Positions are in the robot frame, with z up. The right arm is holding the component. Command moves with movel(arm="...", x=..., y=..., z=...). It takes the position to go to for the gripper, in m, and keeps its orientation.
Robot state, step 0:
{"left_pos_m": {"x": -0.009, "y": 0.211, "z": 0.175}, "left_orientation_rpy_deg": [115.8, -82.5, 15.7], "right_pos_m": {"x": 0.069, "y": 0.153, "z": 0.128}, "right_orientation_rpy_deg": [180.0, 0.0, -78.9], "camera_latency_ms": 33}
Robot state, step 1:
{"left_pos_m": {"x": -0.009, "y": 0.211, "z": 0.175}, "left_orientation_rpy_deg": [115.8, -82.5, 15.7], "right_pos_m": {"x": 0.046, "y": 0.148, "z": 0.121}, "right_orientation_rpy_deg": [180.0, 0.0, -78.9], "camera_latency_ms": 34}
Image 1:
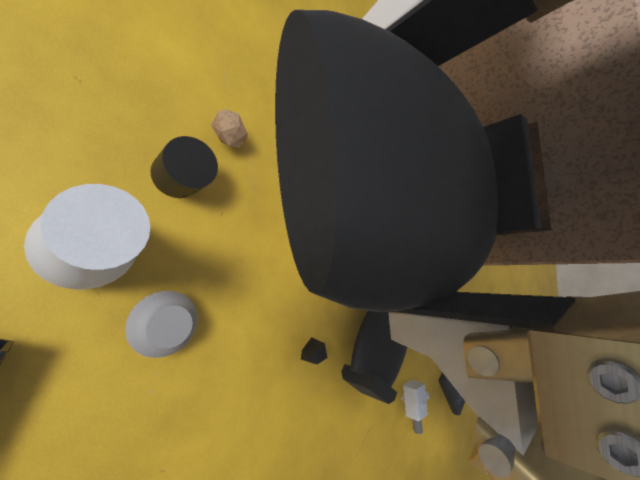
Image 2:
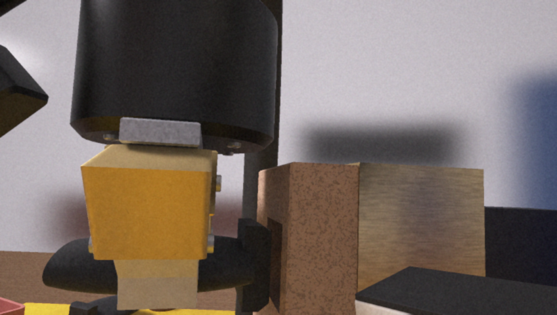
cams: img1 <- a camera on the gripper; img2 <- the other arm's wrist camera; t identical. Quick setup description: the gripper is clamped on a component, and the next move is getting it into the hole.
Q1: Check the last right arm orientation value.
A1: [180.0, 0.0, -78.9]
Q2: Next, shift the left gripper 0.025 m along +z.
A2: movel(arm="left", x=-0.009, y=0.211, z=0.200)
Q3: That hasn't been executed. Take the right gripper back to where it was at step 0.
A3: movel(arm="right", x=0.069, y=0.153, z=0.128)
